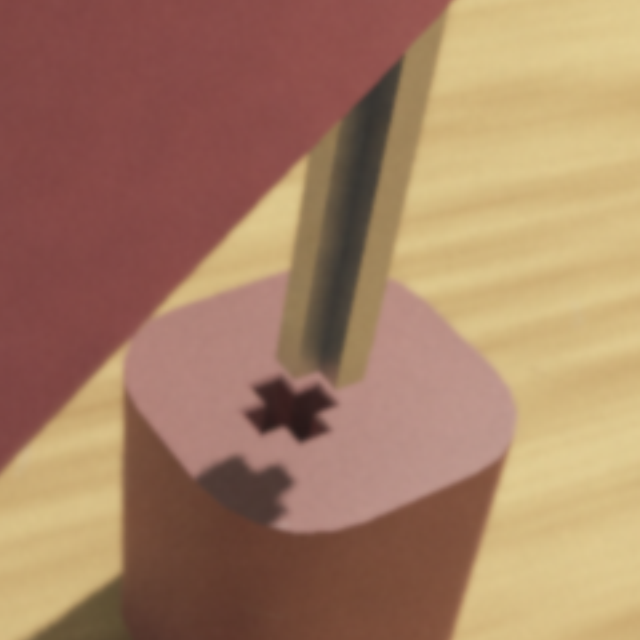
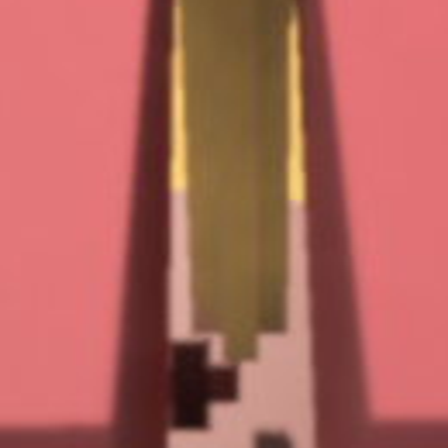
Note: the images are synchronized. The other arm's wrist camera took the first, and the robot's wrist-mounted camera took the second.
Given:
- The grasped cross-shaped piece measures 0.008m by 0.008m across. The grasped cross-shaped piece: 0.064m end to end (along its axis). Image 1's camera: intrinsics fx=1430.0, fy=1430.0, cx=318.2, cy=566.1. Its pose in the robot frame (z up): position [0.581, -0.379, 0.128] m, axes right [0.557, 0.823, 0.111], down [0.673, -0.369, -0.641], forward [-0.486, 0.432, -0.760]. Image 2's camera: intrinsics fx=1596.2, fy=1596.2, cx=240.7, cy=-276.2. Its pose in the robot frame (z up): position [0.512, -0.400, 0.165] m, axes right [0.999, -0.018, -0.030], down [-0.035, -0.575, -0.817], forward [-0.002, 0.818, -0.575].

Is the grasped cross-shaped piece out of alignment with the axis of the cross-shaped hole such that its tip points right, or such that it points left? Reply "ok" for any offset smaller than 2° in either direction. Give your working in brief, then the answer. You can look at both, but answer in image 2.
Tip at [239, 322]
30 mm back along its center line: [236, 70]
If it were straight, that would be at [227, 77]
The difference has a component of 9.6 px right
At about 13.52 px/mm, that's 9.6 / 13.52 = 0.7 mm
Its top leans asin(0.7 / 30) = 1° that way, so its tip points left
Answer: ok
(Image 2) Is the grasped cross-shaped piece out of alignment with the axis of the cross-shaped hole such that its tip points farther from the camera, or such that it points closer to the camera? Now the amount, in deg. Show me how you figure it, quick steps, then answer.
If it were straight, the grasped cross-shaped piece would be seen about 34° from end-on
It's seen about 36° from end-on
Its top leans 36 - 34 = 2° farther from the camera, so its tip points closer to the camera
Answer: 2° closer
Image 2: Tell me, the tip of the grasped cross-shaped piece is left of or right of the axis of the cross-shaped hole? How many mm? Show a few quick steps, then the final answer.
Tip at [239, 322], cross-shaped hole at [190, 384]
Gap along the axis ≈ 10.1 mm
Pushed straight in, it lands at [243, 390]
Its miss has a component of 52.5 px right
Scale that way ≈ 11.32 px/mm
Offset = 52.5 / 11.32 = 4.6 mm
Answer: 4.6 mm right
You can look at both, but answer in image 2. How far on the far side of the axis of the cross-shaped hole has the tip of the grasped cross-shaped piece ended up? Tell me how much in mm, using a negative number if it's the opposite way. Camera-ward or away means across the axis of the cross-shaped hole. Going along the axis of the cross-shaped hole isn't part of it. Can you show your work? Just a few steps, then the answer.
Image 2: tip at [239, 322], cross-shaped hole at [190, 384]
Image 1: tip at [322, 359], cross-shaped hole at [289, 407]
Let g be the gap along the axis, d the offset away from image 2's camera, and s the offset to the right in image 2
s ≈ 4.6 mm
In image 2 it looks 4.4 mm out along the axis: 0.54 g + 0.84 d - 0.02 s = 4.4
In image 1 it looks 2.3 mm across the axis (right is positive): 0.75 d + 0.67 s = 2.3
Solving: g = 9.9 mm, d = -1.0 mm
Answer: -1.0
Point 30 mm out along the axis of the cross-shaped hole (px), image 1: [326, 127]
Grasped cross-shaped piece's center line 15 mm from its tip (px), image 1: [350, 217]
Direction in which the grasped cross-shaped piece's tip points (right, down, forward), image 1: [-0.14, 0.63, 0.76]
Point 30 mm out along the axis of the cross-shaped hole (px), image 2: [171, 161]
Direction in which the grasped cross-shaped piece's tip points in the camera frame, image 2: [0.01, 0.83, 0.56]
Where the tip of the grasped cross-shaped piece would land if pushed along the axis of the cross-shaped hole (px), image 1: [310, 442]
